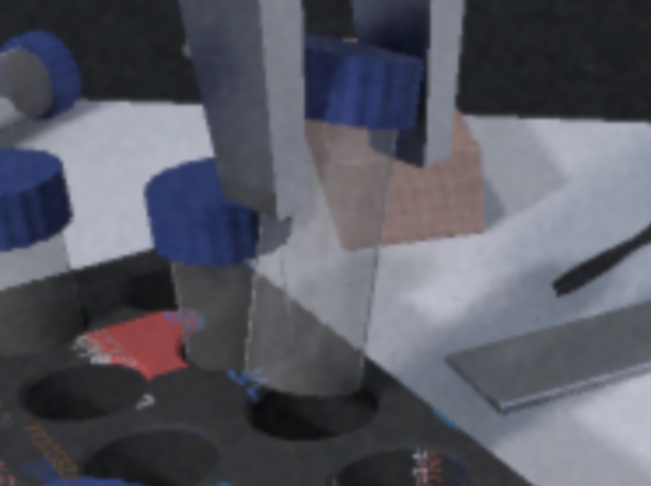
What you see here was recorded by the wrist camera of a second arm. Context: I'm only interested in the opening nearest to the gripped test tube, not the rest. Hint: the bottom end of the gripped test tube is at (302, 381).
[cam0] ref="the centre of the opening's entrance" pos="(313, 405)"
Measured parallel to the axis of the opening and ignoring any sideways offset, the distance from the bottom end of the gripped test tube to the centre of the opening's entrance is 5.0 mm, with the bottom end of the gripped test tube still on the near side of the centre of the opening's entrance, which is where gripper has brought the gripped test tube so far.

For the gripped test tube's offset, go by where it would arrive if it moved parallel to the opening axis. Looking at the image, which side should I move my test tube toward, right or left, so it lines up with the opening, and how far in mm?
Right, 1.8 mm
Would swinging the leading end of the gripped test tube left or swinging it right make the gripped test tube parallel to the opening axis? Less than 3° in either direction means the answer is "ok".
right
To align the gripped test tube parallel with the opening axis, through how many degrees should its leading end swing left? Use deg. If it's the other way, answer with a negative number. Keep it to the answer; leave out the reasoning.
-14
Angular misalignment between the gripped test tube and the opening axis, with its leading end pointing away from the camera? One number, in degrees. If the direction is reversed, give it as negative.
-10
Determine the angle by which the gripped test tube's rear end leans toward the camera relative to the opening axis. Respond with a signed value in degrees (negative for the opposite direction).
-10
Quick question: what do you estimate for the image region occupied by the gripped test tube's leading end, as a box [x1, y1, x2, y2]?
[249, 364, 353, 398]
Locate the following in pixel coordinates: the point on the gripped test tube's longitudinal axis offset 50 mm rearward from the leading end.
(332, 144)
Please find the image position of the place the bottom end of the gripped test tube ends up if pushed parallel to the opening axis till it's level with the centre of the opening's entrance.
(304, 401)
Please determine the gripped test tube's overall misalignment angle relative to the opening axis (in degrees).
17°
